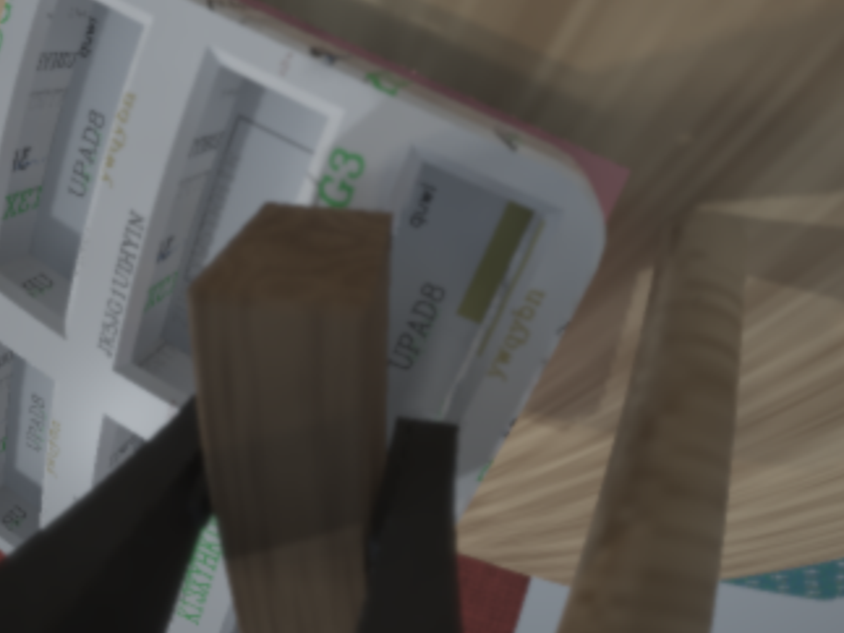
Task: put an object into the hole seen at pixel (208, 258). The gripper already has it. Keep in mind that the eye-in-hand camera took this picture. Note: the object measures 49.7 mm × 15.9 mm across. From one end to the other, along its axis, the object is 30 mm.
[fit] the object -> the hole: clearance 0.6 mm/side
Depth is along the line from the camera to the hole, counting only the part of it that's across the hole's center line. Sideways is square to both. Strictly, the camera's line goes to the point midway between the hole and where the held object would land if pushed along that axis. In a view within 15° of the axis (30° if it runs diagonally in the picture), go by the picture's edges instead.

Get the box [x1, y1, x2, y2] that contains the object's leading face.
[273, 205, 387, 514]
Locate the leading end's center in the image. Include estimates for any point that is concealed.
(329, 379)
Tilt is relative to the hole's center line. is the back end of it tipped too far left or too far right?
right
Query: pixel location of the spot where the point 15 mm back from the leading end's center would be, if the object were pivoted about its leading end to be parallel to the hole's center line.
(296, 437)
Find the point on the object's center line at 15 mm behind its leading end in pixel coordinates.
(311, 442)
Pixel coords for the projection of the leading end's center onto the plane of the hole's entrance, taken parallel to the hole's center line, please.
(335, 369)
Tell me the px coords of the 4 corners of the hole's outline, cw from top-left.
(214, 63), (325, 118), (217, 420), (124, 367)
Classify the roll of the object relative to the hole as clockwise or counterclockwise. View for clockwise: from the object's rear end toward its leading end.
Counterclockwise
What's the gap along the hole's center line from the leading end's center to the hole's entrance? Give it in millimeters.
3.2 mm
